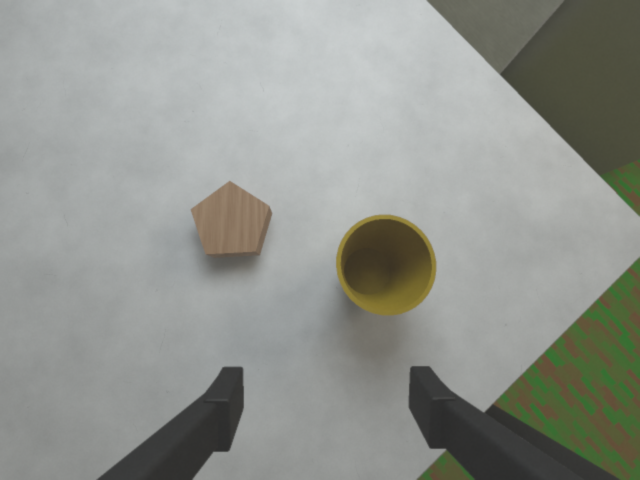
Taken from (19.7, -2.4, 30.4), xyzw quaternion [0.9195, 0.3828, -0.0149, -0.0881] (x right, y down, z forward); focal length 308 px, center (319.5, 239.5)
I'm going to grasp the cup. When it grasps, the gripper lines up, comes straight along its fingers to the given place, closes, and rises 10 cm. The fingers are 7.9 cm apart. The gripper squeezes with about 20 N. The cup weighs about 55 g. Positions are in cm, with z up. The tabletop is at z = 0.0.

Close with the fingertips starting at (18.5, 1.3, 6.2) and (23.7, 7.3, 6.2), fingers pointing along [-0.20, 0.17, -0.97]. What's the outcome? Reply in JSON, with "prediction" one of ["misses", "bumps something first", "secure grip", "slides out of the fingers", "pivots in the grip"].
{"prediction": "secure grip"}
